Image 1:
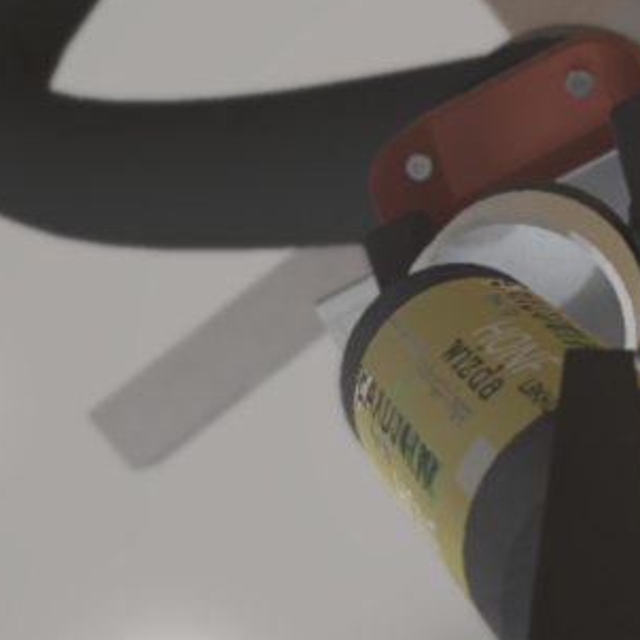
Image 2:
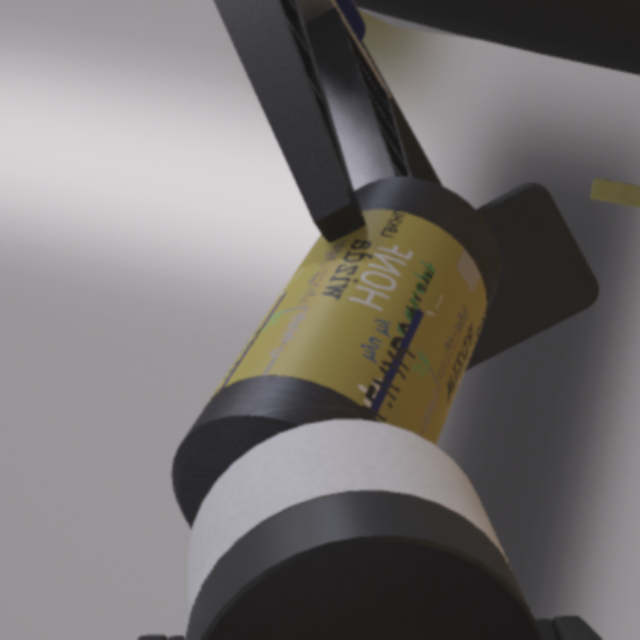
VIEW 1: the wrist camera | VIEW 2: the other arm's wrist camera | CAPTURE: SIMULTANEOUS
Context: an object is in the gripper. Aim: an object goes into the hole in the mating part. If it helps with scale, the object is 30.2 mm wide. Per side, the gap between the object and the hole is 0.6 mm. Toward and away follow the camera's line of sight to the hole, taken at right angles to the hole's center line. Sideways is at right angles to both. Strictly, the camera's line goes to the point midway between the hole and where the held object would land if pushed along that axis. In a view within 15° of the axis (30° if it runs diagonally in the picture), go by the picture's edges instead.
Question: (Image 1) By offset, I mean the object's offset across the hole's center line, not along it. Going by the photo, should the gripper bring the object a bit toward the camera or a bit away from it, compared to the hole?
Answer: A bit toward the camera, 4.6 mm.
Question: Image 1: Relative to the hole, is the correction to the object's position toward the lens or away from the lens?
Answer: Toward the lens
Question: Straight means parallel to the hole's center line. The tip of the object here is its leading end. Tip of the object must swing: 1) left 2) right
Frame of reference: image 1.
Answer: 2
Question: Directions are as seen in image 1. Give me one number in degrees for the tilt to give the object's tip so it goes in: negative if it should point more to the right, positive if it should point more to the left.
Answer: -25°
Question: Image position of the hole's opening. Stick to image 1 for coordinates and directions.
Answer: (515, 333)
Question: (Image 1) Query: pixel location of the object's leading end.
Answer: (447, 368)
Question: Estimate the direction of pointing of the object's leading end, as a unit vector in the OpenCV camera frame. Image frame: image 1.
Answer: [-0.40, -0.32, 0.86]
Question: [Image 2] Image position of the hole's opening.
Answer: (339, 556)
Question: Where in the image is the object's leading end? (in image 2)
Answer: (274, 520)
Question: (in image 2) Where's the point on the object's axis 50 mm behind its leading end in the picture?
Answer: (389, 300)
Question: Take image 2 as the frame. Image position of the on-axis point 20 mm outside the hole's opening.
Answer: (322, 472)
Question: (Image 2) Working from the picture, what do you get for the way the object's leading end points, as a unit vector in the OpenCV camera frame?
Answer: [-0.32, 0.52, -0.80]
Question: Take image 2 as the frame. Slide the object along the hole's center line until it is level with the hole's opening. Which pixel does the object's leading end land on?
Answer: (281, 579)
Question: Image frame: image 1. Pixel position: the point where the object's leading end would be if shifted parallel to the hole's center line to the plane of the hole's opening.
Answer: (466, 339)
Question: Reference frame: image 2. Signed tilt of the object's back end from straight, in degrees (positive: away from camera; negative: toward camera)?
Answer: -13°
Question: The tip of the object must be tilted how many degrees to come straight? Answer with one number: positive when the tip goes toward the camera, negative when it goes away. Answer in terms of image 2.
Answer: +13°
